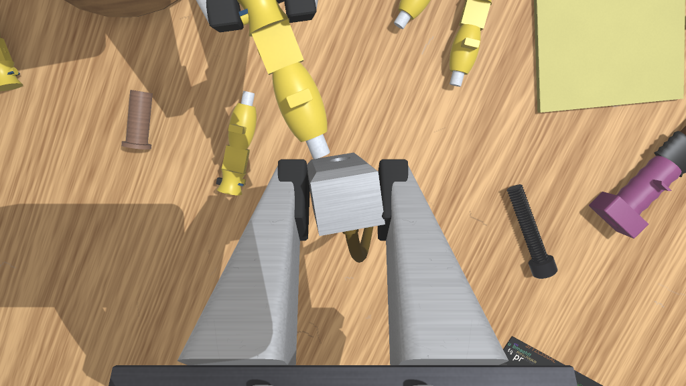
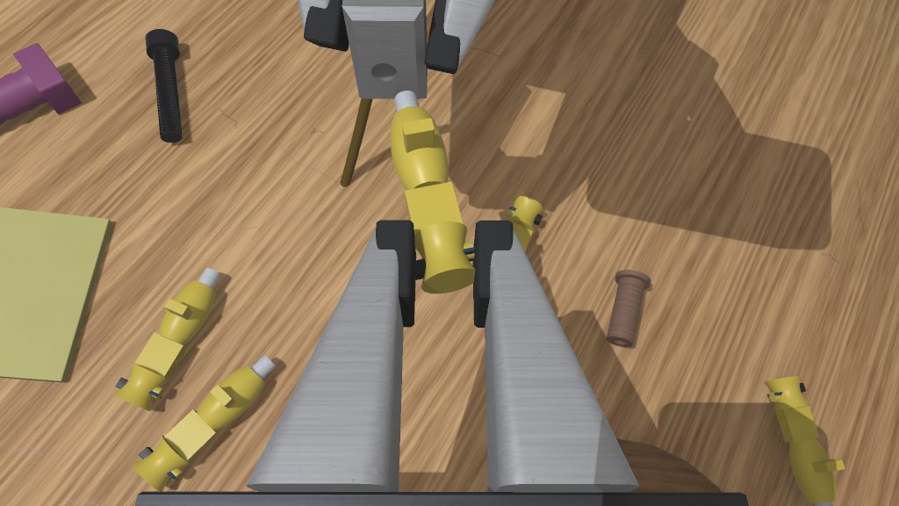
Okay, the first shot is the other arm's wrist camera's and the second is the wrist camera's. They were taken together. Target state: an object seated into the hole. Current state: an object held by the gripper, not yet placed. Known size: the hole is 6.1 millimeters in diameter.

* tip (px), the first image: (321, 155)
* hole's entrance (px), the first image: (339, 159)
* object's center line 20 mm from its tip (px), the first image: (296, 92)
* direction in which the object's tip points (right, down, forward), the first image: [0.36, 0.90, 0.22]
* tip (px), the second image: (405, 97)
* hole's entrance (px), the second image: (384, 72)
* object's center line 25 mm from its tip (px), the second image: (426, 181)
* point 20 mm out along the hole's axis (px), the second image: (379, 142)
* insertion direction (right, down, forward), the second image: [0.00, -0.90, 0.43]
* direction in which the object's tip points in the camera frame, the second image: [-0.22, -0.89, 0.41]
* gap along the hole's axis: 0.7 mm
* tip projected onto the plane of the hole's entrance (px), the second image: (405, 95)
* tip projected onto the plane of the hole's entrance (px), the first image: (322, 158)

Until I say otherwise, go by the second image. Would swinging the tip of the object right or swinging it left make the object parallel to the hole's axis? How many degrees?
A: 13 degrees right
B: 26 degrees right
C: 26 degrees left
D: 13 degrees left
A

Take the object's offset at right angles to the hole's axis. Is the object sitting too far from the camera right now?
Yes

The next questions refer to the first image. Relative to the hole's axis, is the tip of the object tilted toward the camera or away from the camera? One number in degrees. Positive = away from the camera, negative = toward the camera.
1
